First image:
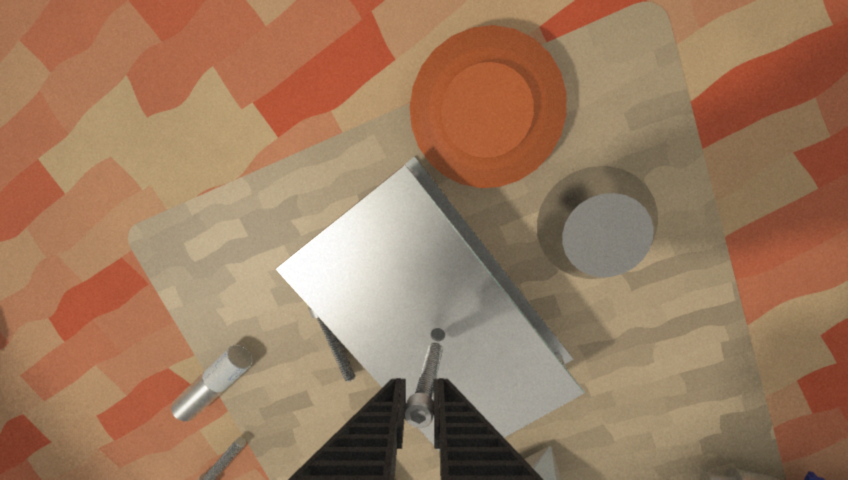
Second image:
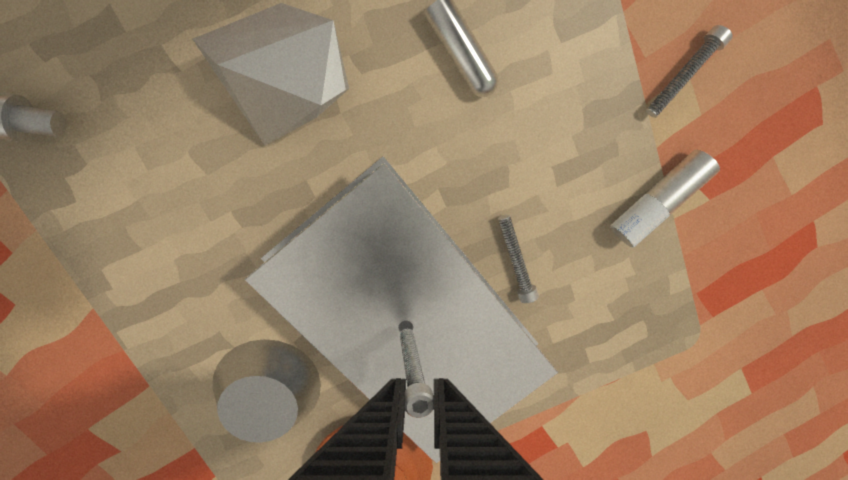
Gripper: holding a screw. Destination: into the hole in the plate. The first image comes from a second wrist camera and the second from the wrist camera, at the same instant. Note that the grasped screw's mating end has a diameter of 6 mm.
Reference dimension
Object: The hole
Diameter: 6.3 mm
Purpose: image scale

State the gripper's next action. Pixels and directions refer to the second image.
Swing the screw's back end 2 deg toward the viewer, pivoting on its tip. Shift the screw 1.2 mm away from the viewer. Then guide it straight in.
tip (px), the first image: (435, 348)
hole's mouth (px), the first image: (437, 334)
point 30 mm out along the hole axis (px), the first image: (429, 376)
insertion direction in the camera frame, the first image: [0.11, -0.29, 0.95]
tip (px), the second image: (407, 334)
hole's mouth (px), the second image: (405, 327)
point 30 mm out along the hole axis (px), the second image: (411, 366)
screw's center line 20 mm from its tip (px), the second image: (412, 363)
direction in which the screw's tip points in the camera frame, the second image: [-0.14, -0.31, 0.94]
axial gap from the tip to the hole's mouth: 8.8 mm
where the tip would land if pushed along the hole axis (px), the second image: (405, 324)
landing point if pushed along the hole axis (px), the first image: (437, 337)
